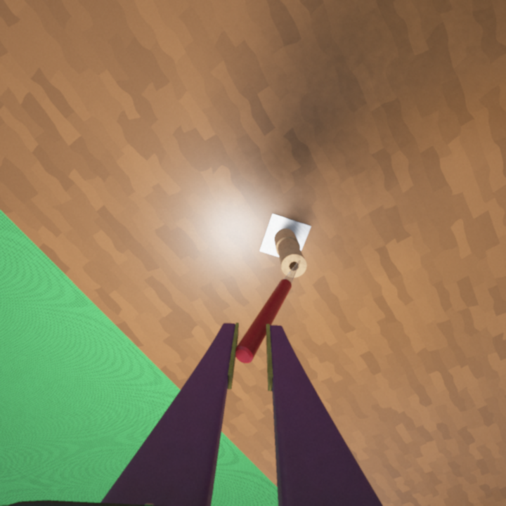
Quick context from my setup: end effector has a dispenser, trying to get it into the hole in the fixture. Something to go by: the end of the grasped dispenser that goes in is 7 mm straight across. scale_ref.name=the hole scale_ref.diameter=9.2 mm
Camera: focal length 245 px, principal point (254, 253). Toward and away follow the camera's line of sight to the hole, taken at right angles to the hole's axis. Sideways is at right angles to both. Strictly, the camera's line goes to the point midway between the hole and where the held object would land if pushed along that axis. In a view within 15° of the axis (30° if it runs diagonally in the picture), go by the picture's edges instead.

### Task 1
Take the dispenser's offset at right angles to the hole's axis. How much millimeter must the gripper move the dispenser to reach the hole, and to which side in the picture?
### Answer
6.5 mm to the left
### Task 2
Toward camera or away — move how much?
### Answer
5.2 mm away from the camera.
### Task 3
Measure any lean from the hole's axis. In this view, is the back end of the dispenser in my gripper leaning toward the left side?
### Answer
Yes
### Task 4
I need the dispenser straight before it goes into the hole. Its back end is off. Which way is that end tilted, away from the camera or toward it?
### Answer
Toward the camera.
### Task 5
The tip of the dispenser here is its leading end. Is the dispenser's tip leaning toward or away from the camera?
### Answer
It's leaning away from the camera.
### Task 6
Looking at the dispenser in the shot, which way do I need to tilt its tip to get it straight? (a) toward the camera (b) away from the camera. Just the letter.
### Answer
a
